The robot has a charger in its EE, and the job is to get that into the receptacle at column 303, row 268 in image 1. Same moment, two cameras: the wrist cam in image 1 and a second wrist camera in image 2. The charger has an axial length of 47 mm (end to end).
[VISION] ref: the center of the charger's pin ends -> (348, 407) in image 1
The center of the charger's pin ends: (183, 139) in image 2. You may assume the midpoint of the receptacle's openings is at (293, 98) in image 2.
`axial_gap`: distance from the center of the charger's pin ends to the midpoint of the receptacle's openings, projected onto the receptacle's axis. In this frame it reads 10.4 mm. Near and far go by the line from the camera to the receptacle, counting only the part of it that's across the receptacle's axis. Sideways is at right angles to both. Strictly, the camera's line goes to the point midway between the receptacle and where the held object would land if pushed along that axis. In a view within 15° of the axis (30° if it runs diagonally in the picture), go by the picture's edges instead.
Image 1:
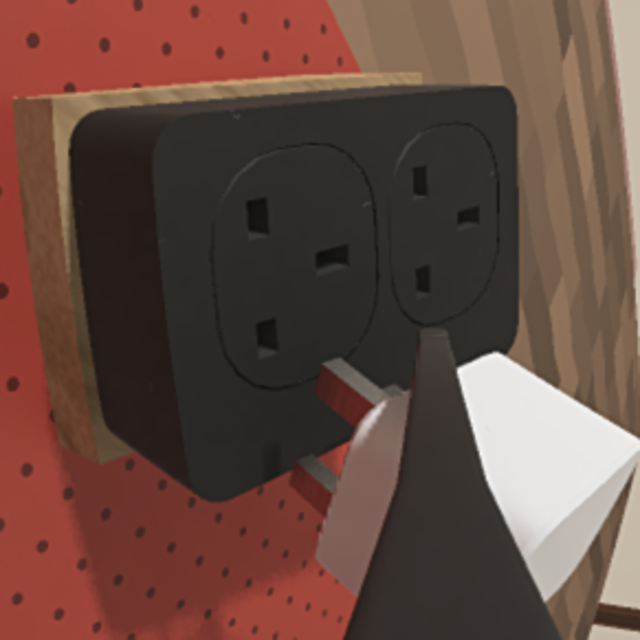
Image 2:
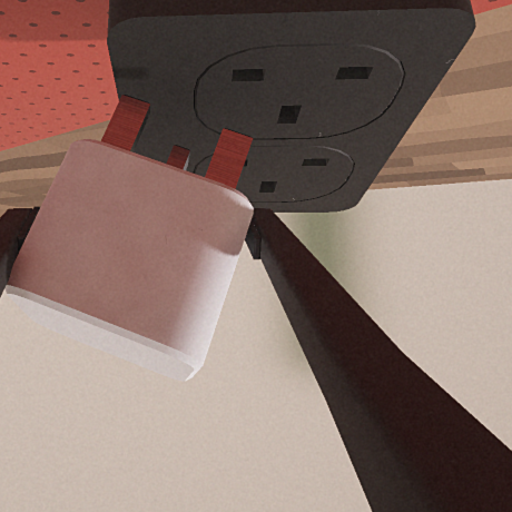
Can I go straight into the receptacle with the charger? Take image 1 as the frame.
Not yet. Tilt the charger's tail end 17° toward the top of the picture and 10° to the near side, pivoting on its tip. Roll it 4° counterclockwise, as seen from its tail end. Move the charger 21.7 mm toward the top of the picture and 12.1 mm to the near side. Then guide it straight in.
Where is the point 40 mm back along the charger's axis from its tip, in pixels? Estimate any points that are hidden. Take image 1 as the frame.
(522, 539)
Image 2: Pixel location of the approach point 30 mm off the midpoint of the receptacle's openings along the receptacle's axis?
(305, 222)
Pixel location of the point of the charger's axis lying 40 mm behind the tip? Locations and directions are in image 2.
(116, 308)
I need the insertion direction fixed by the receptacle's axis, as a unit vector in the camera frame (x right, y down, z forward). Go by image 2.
[0.03, -0.91, 0.41]
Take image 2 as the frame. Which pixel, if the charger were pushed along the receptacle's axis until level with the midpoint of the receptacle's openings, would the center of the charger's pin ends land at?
(183, 98)
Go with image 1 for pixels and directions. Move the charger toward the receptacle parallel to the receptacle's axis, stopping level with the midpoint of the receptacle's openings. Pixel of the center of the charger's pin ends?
(310, 392)
